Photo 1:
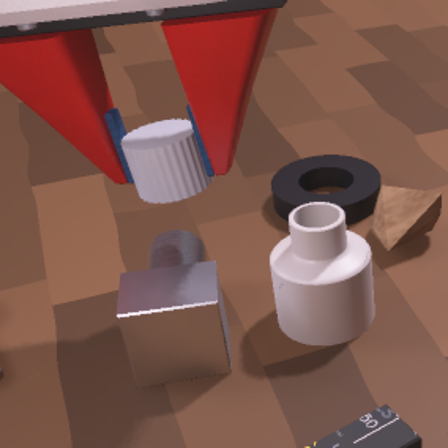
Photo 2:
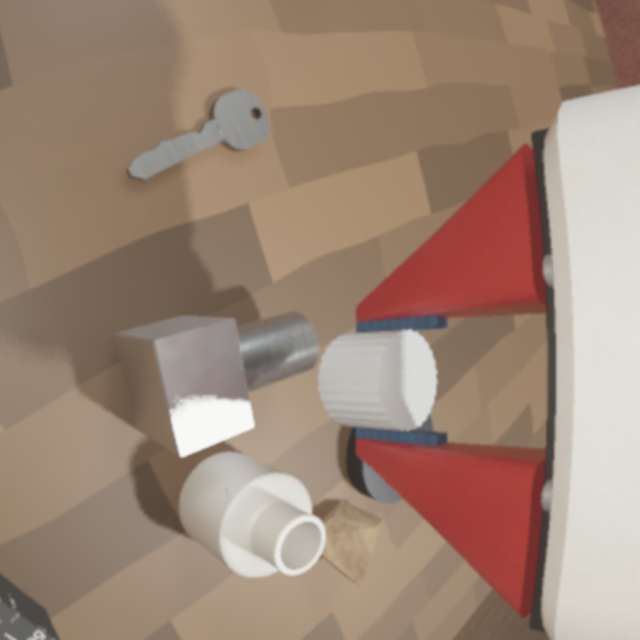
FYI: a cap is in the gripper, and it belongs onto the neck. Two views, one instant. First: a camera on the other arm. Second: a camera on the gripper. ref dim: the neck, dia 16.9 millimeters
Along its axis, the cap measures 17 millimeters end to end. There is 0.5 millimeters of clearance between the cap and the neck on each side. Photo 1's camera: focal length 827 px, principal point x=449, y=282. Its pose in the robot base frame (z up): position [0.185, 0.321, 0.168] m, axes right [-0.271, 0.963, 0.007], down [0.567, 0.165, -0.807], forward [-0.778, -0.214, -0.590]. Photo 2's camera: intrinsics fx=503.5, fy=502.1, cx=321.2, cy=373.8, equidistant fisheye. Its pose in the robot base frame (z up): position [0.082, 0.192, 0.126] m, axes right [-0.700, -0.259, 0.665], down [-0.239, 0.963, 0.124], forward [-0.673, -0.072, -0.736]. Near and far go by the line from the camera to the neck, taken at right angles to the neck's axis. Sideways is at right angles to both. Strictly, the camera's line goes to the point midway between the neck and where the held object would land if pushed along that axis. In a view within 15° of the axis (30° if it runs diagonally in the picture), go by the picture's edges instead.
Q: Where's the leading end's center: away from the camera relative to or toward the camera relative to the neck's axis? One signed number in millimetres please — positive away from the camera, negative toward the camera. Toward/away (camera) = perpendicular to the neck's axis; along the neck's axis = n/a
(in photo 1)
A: 19.5
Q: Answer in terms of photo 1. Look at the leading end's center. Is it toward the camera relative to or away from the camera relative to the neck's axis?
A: away
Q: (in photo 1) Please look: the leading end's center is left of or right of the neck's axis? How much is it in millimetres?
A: left, 39.4 mm
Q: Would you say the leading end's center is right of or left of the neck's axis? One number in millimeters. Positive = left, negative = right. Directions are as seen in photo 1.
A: 39.4
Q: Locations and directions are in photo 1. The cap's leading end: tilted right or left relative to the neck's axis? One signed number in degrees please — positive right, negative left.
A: 6
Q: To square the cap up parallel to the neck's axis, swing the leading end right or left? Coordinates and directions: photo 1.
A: left
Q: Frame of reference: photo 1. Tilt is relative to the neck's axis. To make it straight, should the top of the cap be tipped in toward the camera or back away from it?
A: It should be tipped 5 degrees in toward the camera.
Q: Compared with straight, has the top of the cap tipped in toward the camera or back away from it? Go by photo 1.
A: It has tipped 5 degrees back away from the camera.
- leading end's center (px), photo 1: x=176, y=186
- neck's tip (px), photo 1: x=316, y=215
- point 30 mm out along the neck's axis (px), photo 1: x=307, y=123
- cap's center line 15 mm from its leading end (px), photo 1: x=161, y=140
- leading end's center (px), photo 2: x=351, y=379
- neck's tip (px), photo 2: x=301, y=545
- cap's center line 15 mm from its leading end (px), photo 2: x=402, y=380
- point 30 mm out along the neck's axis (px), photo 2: x=390, y=593
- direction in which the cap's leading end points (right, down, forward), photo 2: [-0.70, 0.00, 0.71]
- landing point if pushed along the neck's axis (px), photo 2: x=336, y=377
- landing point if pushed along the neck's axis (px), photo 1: x=179, y=200
